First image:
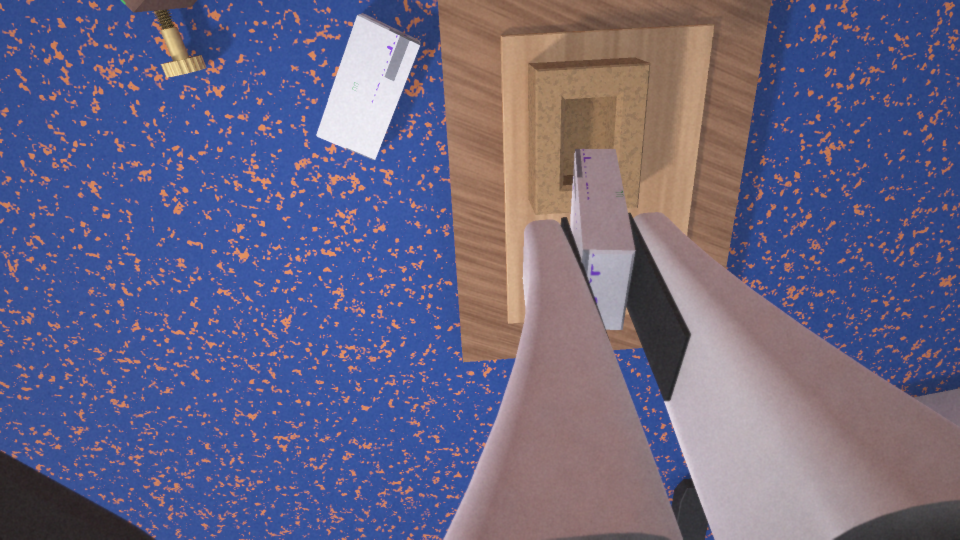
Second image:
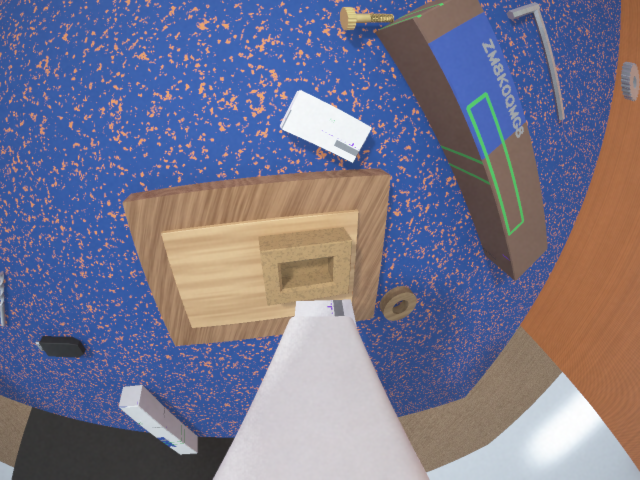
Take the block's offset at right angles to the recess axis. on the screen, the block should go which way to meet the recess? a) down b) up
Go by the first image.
b

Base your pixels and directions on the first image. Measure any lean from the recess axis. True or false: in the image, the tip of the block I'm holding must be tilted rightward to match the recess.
False

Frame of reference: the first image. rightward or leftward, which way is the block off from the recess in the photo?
leftward

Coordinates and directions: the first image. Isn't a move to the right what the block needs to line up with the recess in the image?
Yes

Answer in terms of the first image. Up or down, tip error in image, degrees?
Up 13°

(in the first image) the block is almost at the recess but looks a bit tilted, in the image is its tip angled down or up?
its tip is angled up.

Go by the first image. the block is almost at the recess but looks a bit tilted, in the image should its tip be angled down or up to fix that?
its tip should be angled down.
